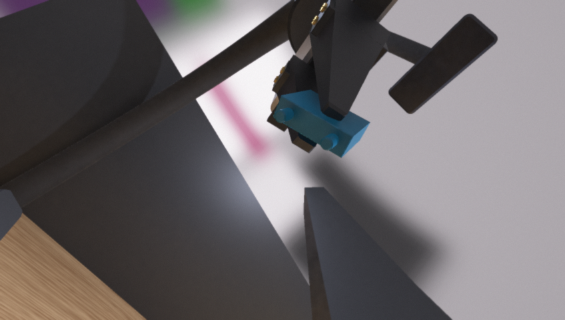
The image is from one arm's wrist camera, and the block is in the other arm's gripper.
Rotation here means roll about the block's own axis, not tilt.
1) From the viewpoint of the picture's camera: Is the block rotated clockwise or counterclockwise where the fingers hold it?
counterclockwise

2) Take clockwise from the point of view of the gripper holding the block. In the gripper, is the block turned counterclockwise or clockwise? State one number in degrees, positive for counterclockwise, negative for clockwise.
-17.2
